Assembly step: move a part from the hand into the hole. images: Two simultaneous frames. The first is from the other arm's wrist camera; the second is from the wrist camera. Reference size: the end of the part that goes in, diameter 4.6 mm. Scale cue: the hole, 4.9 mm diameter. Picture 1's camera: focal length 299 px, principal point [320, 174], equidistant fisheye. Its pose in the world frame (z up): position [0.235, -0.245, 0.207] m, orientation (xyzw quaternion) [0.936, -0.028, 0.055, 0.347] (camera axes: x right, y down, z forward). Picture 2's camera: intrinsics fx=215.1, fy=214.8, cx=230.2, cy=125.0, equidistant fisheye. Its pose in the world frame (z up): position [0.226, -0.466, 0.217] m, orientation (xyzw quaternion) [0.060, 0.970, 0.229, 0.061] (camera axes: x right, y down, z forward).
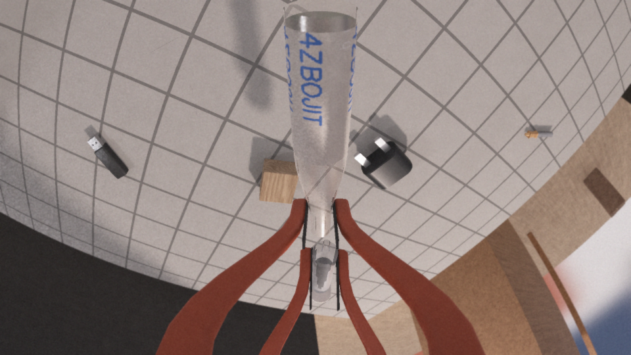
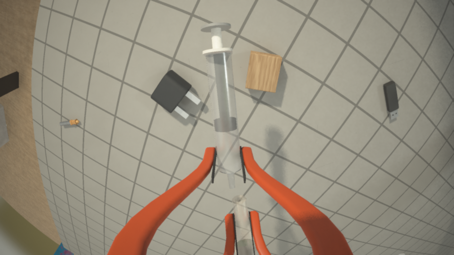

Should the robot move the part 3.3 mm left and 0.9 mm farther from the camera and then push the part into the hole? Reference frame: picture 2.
No. That move goes the wrong way. Swing the part's tail end 3° left and 6° closer to the camera, pivoting on its leading end. Move the part 3.3 mm right and 0.9 mm farther from the camera. Then guide it straight in.
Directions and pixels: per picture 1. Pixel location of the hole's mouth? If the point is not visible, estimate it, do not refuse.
[320, 229]
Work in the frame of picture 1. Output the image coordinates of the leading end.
[326, 242]
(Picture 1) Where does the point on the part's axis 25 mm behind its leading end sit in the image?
[324, 259]
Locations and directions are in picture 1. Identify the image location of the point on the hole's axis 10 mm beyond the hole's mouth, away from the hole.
[320, 239]
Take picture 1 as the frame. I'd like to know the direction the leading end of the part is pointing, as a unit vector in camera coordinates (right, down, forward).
[0.04, -0.59, -0.81]
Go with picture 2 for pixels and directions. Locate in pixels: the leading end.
[232, 187]
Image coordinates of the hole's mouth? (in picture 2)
[239, 199]
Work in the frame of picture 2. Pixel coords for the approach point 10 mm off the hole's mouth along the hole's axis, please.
[237, 187]
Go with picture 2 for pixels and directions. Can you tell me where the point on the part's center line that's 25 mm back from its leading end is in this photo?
[228, 151]
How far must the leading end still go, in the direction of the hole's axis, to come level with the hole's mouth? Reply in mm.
11.6 mm
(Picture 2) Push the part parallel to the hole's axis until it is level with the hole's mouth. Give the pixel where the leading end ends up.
[234, 201]
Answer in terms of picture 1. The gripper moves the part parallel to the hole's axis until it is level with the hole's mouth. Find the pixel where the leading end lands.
[327, 230]
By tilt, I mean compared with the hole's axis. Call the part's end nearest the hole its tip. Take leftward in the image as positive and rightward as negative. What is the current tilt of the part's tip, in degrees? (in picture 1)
-2°
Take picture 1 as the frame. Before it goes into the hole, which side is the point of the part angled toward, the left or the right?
It's angled toward the right.
